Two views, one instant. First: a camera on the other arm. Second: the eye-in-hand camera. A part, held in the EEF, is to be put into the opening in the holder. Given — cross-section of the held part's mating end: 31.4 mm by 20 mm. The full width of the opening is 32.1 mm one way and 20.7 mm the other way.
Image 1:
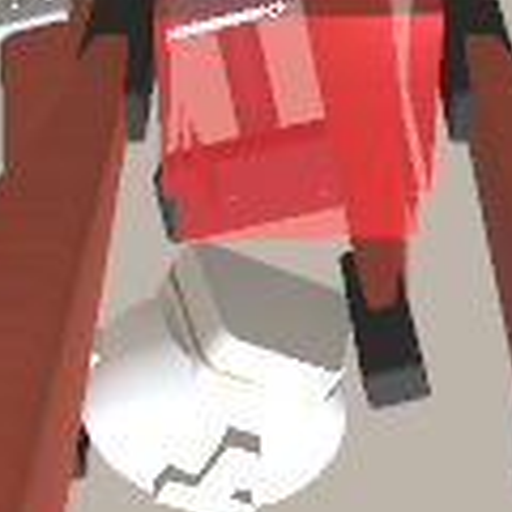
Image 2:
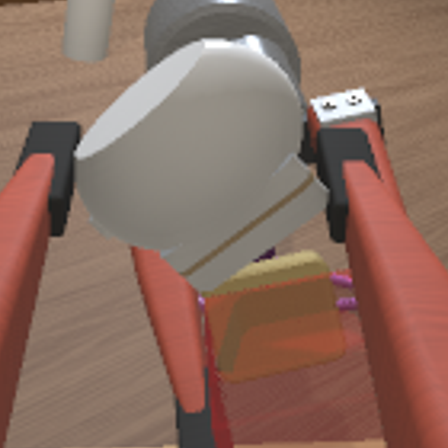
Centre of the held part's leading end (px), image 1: [279, 309]
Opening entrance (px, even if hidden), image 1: [292, 187]
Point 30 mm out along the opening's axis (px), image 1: [291, 326]
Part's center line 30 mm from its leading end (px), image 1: [188, 432]
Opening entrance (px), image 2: [297, 318]
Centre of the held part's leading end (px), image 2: [263, 221]
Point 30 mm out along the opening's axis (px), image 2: [269, 184]
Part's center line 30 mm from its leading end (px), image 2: [155, 116]
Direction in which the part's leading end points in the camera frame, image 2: [0.67, 0.68, 0.31]
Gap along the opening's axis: 16.1 mm
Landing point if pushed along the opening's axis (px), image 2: [278, 288]
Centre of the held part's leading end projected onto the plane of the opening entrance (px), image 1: [279, 230]

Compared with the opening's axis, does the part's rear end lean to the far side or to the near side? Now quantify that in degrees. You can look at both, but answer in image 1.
Near side, 4.0°

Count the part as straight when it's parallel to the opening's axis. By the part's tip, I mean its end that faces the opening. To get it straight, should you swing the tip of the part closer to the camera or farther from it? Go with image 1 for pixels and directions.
closer

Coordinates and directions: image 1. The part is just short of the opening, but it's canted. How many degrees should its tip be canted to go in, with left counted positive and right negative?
+29.8°

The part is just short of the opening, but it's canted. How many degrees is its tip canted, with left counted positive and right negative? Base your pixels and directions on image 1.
-29.8°

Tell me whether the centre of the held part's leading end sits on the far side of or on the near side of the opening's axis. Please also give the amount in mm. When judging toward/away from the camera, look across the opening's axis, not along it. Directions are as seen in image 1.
Near side, 9.8 mm

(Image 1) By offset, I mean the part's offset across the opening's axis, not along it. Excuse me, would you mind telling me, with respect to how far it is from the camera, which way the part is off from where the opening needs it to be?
Too near the camera
